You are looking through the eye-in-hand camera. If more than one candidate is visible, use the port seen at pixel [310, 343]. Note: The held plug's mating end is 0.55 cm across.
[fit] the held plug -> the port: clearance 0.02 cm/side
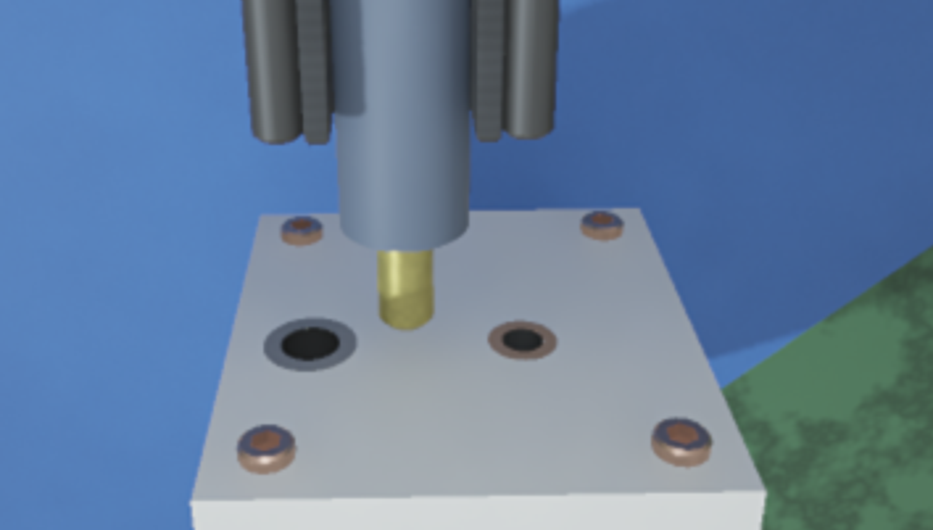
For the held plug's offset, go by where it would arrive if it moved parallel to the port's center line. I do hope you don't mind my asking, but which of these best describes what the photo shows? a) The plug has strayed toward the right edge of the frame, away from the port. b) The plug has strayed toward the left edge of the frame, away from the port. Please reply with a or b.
a
